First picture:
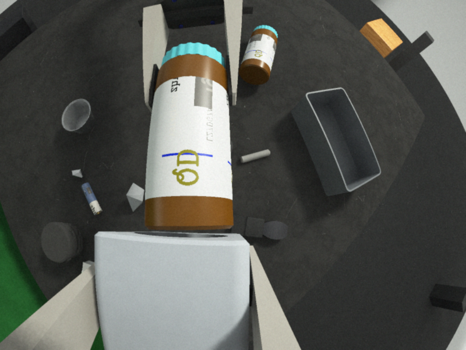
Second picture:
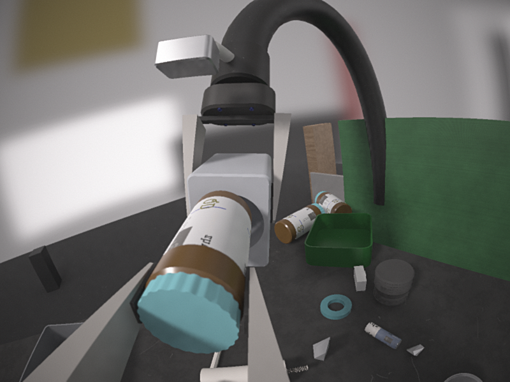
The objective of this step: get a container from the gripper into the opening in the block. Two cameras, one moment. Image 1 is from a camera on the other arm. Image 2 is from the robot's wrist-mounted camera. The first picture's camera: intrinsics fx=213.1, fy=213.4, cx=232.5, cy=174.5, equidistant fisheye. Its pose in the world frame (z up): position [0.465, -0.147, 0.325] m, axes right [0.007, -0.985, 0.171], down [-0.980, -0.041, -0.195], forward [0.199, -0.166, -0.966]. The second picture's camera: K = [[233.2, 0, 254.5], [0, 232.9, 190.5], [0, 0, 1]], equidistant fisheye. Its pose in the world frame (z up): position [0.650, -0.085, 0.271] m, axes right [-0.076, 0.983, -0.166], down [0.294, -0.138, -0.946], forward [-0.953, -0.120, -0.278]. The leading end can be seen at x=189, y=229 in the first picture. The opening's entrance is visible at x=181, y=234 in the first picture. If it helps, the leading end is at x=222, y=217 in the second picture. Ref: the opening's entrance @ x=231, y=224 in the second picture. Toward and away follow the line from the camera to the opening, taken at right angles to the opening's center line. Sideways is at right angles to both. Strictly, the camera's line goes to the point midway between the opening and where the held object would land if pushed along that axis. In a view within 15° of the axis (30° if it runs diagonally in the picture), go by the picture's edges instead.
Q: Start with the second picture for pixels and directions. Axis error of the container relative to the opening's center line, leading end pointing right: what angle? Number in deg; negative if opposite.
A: -2

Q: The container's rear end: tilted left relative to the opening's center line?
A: No

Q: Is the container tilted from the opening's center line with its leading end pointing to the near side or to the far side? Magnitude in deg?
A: 1° to the far side

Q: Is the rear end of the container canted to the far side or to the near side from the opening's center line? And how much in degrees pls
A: 1° to the near side

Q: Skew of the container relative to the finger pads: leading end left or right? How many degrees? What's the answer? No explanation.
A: 2° right

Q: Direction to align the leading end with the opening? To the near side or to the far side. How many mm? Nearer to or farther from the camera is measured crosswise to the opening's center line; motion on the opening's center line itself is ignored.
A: 6.0 mm to the far side

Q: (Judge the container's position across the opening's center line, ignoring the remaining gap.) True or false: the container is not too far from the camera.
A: True

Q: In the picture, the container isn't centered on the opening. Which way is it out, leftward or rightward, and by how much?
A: Leftward, 10.3 mm

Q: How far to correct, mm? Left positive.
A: -10.3 mm
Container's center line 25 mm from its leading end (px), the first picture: x=188, y=188
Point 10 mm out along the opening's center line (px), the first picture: x=181, y=219
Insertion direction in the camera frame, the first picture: [0.00, 0.97, -0.24]
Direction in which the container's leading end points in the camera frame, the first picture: [0.04, 0.97, -0.23]
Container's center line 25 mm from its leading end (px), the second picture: x=218, y=230
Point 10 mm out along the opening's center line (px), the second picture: x=230, y=229
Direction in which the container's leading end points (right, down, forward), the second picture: [0.03, -0.33, 0.94]
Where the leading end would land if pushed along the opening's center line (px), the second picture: x=223, y=215
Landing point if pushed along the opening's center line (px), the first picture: x=189, y=235
